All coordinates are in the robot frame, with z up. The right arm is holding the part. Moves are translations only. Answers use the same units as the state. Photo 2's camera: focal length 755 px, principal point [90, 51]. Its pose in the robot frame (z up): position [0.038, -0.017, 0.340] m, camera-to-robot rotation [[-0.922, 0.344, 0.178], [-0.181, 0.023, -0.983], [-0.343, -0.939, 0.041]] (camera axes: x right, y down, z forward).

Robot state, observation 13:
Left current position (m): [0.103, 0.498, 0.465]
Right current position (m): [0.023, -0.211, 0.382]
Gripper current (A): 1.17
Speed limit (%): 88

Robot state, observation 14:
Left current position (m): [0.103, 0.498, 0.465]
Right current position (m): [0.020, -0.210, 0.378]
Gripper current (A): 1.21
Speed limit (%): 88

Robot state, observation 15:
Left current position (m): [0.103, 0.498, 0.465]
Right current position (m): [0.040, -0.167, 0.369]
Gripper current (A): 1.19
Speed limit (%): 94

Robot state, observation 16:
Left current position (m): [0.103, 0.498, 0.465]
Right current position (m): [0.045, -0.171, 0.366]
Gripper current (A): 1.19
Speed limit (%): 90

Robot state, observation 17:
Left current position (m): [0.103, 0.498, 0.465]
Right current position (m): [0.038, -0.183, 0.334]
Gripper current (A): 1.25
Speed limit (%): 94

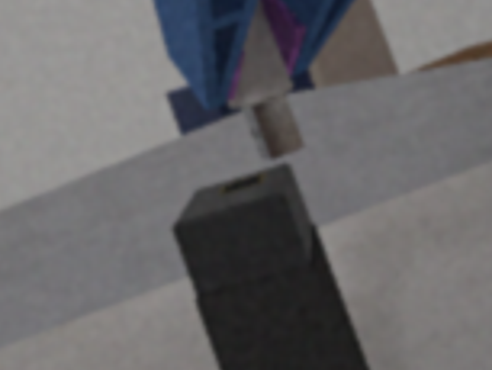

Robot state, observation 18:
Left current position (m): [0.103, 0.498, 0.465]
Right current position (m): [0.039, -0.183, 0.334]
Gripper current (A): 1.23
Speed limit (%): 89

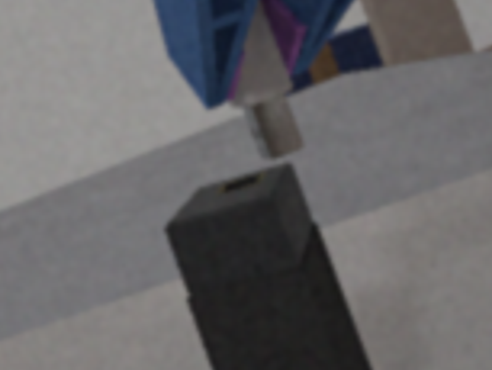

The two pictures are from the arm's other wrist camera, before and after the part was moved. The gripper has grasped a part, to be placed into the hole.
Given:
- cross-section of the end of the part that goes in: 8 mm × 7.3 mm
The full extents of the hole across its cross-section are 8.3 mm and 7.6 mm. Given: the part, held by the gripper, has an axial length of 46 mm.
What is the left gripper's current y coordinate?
0.498 m
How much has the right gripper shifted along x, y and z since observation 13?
[0.016, 0.028, -0.048]
